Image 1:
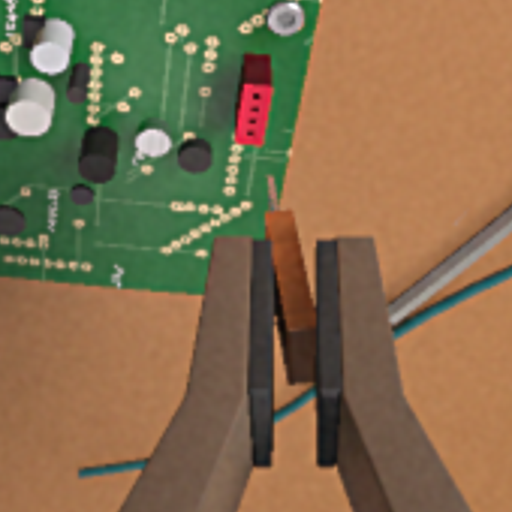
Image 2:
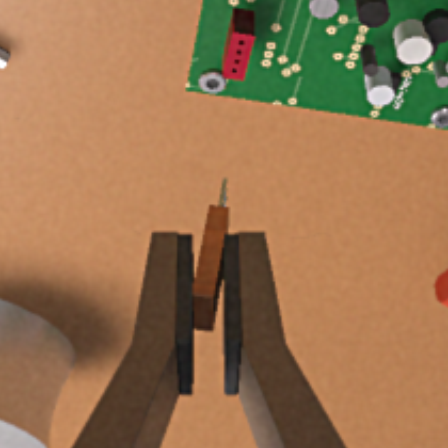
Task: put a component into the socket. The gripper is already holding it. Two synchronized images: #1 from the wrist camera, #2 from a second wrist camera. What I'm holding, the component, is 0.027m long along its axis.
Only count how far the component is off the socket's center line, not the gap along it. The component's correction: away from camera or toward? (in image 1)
Away from the camera.

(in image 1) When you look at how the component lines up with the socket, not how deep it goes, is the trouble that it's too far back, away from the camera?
No

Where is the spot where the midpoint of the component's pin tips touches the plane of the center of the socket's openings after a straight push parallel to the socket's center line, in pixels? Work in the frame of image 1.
(263, 70)

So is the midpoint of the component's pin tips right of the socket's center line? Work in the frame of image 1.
yes

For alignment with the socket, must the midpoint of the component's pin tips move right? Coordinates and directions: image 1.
no

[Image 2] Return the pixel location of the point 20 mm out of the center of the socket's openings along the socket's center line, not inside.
(236, 126)

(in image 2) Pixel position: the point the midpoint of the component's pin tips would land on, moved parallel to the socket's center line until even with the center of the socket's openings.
(228, 89)

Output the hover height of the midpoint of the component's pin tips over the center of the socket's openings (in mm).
29 mm

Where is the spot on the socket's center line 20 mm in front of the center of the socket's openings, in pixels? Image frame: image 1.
(256, 201)

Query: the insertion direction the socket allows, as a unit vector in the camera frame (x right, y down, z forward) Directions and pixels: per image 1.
[-0.04, -0.58, 0.81]

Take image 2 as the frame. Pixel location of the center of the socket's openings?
(238, 57)

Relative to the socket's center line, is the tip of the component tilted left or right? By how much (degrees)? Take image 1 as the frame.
left, 6°

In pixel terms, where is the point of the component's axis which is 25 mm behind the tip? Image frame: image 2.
(204, 305)

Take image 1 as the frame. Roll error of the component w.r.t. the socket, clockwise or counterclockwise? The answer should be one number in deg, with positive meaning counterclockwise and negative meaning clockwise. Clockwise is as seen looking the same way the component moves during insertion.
9

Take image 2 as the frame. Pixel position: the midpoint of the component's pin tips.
(224, 193)

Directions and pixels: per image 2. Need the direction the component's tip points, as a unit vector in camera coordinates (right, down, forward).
[0.16, -0.66, 0.73]

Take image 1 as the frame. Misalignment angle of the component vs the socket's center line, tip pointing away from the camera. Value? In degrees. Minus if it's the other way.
-2

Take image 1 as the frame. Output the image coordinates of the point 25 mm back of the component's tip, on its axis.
(300, 345)

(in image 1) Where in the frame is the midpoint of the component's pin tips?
(270, 198)

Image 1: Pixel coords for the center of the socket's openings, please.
(253, 115)
